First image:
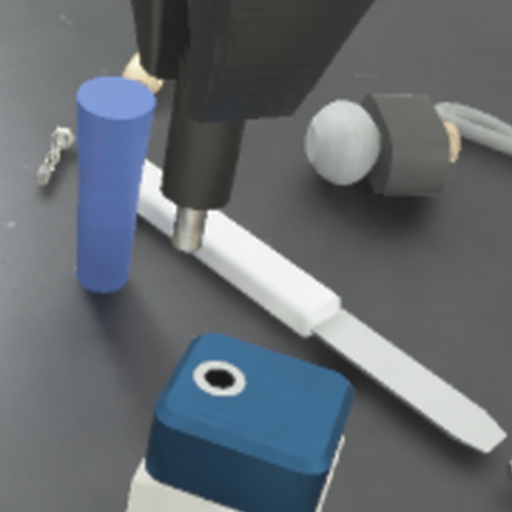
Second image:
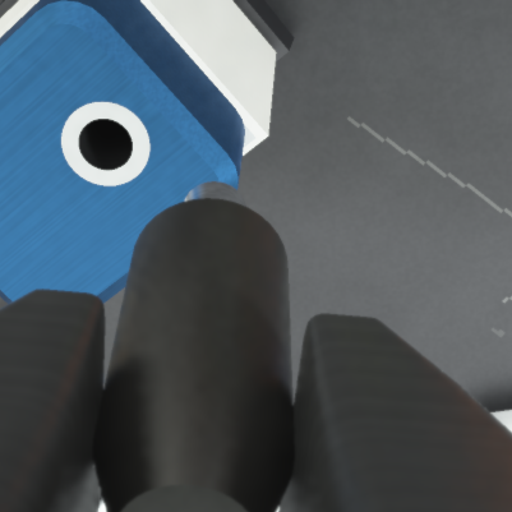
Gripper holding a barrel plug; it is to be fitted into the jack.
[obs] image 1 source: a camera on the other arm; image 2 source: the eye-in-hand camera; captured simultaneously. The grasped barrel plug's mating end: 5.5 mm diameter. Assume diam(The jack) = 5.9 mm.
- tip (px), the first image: (185, 246)
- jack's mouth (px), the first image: (219, 378)
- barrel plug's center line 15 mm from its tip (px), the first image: (198, 171)
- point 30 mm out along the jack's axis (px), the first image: (249, 242)
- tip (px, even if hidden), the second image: (215, 206)
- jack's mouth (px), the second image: (105, 144)
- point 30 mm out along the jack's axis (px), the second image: (46, 283)
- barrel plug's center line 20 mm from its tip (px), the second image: (204, 331)
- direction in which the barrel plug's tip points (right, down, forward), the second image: [0.05, -0.54, 0.84]
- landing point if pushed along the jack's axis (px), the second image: (230, 119)
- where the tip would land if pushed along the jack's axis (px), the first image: (169, 338)
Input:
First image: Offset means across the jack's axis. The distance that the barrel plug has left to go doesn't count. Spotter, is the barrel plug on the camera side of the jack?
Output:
No
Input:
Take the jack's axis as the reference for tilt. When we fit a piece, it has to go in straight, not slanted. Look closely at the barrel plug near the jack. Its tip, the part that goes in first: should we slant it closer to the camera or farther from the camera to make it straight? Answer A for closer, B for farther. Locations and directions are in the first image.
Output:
B
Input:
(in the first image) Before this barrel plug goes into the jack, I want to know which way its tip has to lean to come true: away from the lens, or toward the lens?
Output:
Away from the lens
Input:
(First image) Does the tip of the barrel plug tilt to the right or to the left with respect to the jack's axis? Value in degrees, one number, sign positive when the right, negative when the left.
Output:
0
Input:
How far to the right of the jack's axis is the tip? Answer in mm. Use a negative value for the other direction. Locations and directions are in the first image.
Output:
-10.5
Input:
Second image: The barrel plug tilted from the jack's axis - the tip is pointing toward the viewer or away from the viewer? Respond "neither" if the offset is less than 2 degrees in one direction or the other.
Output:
neither
